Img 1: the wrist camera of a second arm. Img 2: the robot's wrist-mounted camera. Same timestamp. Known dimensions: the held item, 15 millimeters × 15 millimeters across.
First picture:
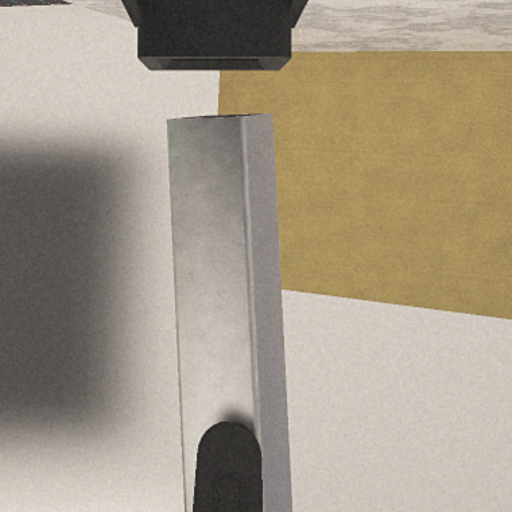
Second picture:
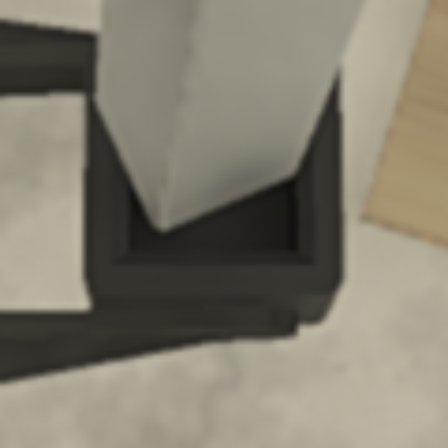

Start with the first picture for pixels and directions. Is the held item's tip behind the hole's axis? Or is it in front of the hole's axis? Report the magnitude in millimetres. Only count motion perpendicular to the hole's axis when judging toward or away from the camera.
in front, 1.8 mm
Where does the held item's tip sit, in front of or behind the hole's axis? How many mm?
in front, 1.8 mm
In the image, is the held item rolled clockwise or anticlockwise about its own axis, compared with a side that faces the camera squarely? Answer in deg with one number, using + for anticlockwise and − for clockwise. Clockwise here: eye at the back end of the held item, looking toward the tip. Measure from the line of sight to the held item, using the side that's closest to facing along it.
24
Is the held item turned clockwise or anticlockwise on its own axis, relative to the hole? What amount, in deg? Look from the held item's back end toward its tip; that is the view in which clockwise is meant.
anticlockwise, 25 degrees
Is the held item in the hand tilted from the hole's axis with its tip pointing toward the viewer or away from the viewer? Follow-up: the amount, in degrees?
toward, 3 degrees
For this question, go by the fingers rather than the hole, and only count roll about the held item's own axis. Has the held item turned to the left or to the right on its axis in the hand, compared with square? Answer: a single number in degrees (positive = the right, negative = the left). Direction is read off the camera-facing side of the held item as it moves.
-25
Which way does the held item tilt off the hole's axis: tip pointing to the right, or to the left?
left
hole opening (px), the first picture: [214, 64]
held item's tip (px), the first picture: [220, 116]
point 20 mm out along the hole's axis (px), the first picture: [214, 174]
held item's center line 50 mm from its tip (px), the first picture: [234, 398]
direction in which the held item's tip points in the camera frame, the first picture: [-0.05, -1.00, 0.03]
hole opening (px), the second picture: [213, 165]
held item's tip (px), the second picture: [196, 131]
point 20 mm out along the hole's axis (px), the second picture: [217, 116]
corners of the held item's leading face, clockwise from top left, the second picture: [91, 92], [234, 33], [300, 170], [157, 233]
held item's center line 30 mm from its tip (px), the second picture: [220, 25]
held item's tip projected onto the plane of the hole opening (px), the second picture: [195, 154]
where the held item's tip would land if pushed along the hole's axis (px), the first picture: [220, 63]
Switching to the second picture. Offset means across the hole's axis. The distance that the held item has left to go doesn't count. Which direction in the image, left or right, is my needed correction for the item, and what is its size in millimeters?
Right, 1.8 mm
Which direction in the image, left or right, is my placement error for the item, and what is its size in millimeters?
Left, 1.8 mm
